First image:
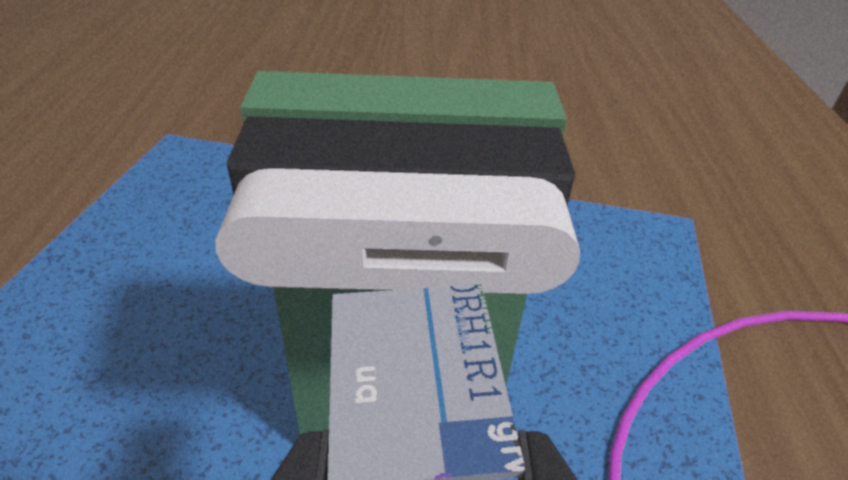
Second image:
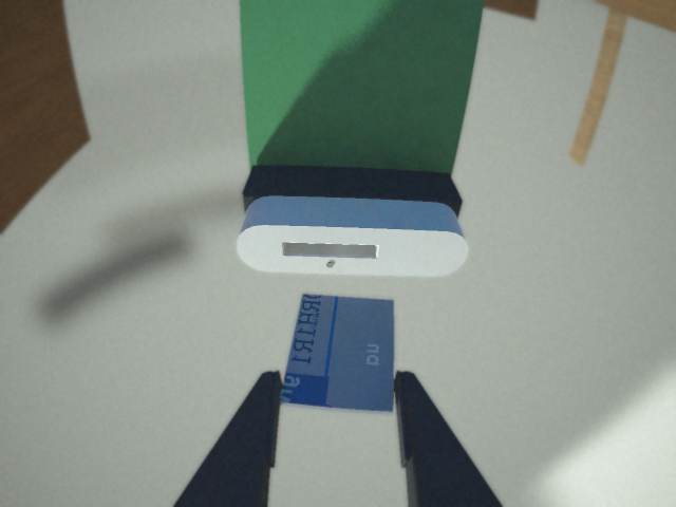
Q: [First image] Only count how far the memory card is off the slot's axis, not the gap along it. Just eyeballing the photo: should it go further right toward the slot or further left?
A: It should go further right.
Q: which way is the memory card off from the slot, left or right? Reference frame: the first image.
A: left
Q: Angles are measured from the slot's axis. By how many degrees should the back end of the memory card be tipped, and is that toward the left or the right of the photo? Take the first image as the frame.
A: 6°, toward the left.
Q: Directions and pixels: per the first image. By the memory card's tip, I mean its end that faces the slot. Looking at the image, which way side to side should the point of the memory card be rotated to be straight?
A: Right
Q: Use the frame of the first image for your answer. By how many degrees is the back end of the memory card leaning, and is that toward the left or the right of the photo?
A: 6°, toward the right.
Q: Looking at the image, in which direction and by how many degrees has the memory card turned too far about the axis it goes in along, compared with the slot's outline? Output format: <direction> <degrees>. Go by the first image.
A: counterclockwise 2
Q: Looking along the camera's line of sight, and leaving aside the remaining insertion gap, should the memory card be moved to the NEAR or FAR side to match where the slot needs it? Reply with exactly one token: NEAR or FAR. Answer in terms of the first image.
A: FAR
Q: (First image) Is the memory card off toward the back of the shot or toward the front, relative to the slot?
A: Toward the front
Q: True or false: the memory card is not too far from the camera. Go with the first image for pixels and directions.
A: True
